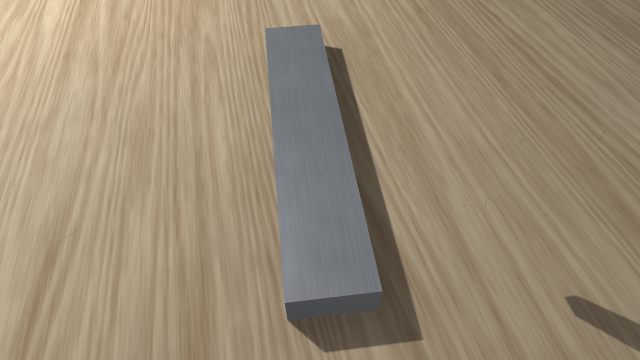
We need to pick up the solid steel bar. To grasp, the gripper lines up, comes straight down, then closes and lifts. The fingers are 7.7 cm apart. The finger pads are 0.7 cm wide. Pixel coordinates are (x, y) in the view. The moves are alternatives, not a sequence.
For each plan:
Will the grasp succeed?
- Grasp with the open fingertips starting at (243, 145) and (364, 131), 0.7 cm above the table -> Yes.
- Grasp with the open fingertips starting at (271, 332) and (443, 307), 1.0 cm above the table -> No.
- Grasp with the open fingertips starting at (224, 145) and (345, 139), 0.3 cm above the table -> Yes.
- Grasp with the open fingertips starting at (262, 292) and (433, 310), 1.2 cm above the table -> No.
